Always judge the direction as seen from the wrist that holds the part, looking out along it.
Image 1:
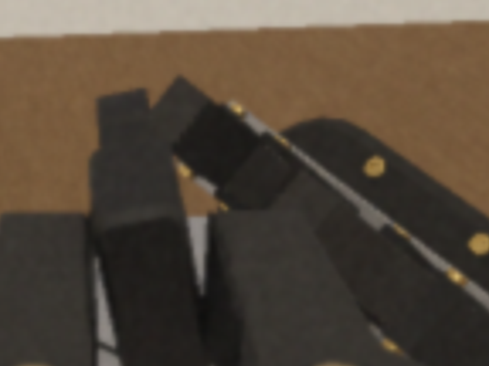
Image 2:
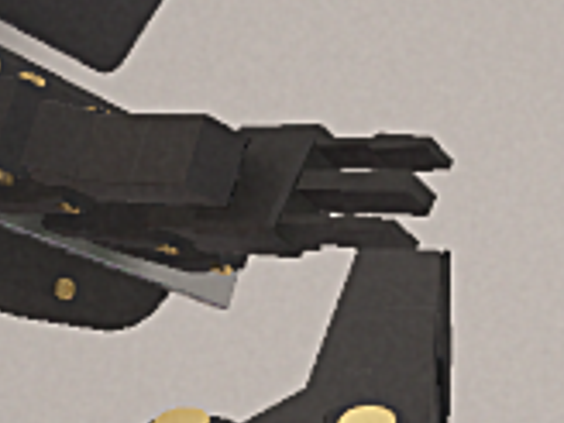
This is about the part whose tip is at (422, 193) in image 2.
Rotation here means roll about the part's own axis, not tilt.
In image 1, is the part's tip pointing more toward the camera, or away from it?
away

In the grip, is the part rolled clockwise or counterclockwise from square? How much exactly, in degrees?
counterclockwise, 12°
